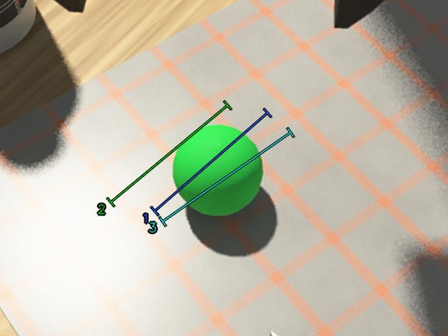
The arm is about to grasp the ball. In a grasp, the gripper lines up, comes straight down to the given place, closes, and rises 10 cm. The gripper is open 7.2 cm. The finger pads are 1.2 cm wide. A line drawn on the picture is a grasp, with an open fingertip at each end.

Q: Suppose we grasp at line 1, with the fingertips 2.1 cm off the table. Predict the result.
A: It's held firmly, and lifts cleanly.
